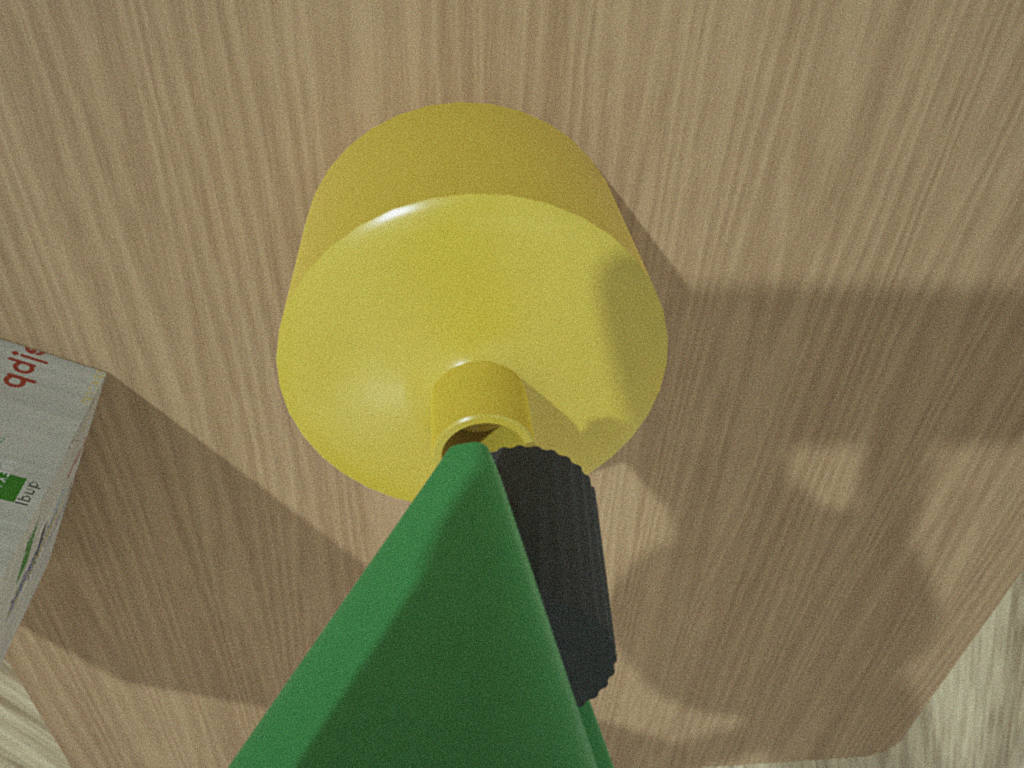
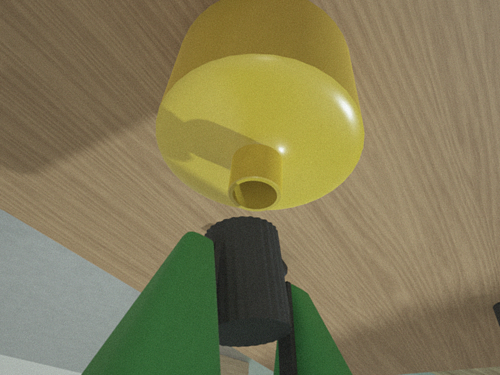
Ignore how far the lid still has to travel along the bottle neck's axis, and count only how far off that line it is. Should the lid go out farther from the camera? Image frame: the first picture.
Yes
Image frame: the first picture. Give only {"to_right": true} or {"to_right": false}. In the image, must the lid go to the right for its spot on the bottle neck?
{"to_right": false}
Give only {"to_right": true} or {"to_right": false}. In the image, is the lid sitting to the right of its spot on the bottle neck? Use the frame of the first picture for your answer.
{"to_right": true}
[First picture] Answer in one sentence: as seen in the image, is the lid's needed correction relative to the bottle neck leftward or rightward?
Its needed correction is leftward.
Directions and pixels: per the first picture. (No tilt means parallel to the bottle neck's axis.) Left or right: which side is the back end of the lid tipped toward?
Left
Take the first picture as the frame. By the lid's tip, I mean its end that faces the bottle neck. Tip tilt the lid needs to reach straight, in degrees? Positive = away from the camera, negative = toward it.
-7°
